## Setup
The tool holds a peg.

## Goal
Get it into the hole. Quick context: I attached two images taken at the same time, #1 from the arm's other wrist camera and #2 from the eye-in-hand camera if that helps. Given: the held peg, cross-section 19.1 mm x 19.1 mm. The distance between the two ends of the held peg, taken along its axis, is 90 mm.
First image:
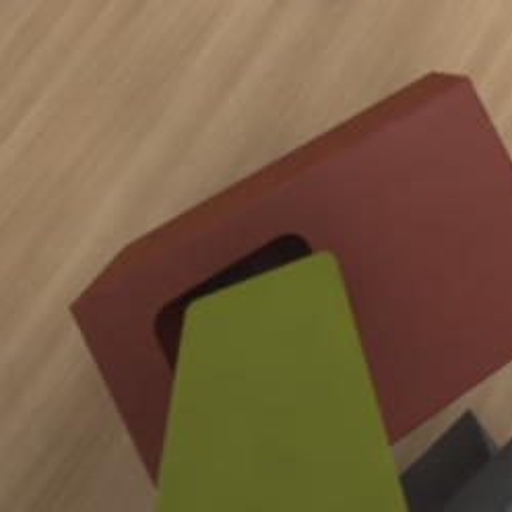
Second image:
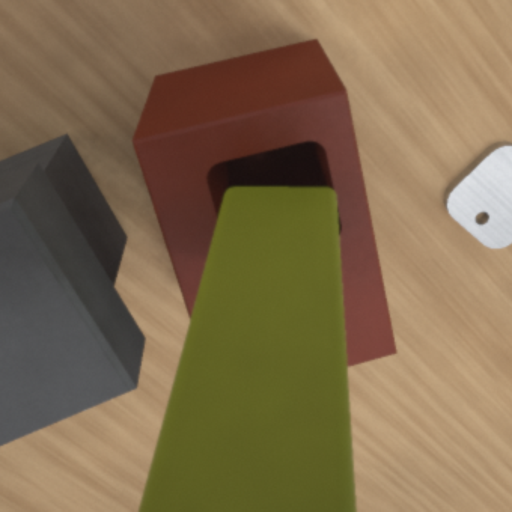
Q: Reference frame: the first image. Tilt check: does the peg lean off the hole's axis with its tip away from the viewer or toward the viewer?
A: Toward

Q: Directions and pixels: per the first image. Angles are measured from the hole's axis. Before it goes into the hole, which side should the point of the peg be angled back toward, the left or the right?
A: It should be angled back toward the right.

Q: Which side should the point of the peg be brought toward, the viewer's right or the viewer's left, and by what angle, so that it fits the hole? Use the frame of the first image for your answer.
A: The viewer's right, 4°

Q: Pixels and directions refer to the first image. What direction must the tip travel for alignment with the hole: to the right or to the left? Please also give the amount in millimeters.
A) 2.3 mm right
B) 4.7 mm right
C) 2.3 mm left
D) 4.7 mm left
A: C

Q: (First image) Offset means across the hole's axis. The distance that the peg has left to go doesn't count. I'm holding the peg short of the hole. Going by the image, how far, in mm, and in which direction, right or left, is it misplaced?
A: 2.3 mm, right

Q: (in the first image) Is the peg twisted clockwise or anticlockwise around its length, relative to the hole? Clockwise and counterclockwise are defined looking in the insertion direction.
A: Clockwise

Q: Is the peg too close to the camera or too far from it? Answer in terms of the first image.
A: Too close
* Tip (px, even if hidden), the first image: (278, 343)
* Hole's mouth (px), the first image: (260, 342)
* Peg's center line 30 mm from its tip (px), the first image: (290, 495)
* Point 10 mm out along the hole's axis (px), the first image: (256, 370)
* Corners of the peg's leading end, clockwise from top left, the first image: (194, 306), (325, 255), (358, 377), (229, 434)
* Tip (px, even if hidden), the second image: (281, 231)
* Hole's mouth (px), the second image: (276, 204)
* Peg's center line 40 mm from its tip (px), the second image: (262, 443)
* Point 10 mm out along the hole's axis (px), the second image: (281, 235)
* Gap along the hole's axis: 4.7 mm
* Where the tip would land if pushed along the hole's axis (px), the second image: (279, 216)
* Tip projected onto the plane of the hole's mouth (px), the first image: (279, 331)
